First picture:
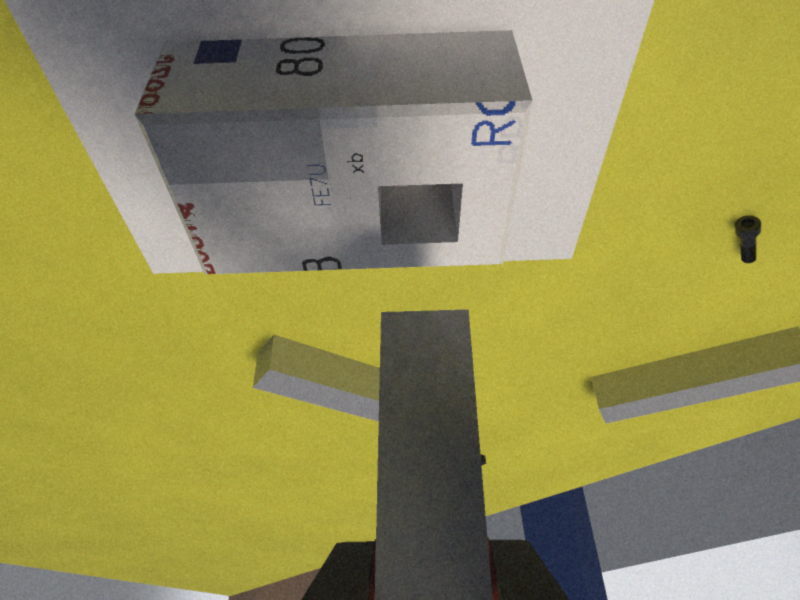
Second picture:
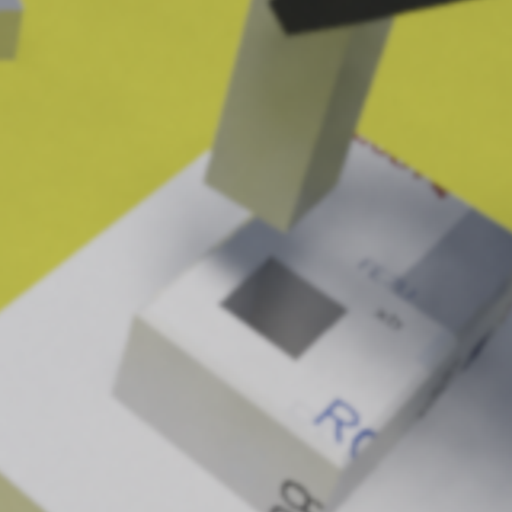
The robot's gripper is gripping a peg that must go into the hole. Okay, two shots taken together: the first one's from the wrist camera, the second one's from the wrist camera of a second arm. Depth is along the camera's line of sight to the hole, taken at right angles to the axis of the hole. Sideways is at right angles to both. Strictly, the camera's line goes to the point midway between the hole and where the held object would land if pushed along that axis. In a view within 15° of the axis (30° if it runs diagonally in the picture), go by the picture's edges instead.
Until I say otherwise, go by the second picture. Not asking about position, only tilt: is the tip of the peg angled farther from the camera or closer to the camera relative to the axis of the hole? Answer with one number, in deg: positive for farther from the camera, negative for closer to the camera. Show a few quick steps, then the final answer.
If it were straight, the peg would be seen about 47° from end-on
It's seen about 50° from end-on
Its back end leans 50 - 47 = 3° farther from the camera, so its tip points closer to the camera
Answer: -3

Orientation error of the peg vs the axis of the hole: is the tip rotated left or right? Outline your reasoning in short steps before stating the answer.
Tip at (269, 184)
30 mm back along its center line: (304, 72)
If it were straight, that would be at (307, 77)
The difference has a component of 5.0 px left
At about 5.2 px/mm, that's 5.0 / 5.2 = 1.0 mm
Its back end leans asin(1.0 / 30) = 2° that way, so its tip points right
Answer: Right

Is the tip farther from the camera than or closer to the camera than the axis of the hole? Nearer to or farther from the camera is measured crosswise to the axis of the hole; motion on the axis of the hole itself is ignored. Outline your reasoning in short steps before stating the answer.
The second picture: tip at (269, 184), hole at (283, 307)
The first picture: tip at (425, 333), hole at (420, 215)
Let g be the gap along the axis, d the offset away from the second picture's camera, and s the offset to the right in the second picture
s ≈ -11.7 mm
In the second picture it looks 22.8 mm out along the axis: 0.68 g + 0.73 d + 0.02 s = 22.8
In the first picture it looks -0.8 mm across the axis (right is positive): -0.96 d - 0.29 s = -0.8
Solving: g = 29.2 mm, d = 4.4 mm
Answer: Farther
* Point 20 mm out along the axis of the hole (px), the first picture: (424, 273)
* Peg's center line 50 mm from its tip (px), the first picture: (431, 546)
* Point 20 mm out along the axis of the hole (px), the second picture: (307, 246)
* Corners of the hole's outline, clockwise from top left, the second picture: (216, 304), (271, 255), (349, 310), (296, 362)
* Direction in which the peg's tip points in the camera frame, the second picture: [-0.09, 0.74, 0.66]
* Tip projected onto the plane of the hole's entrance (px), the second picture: (238, 274)
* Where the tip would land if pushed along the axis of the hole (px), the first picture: (419, 248)

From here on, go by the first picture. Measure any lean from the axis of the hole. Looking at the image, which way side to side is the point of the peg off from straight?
Right

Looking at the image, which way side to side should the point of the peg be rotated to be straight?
Left

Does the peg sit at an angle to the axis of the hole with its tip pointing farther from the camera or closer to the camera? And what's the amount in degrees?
Closer, 3°
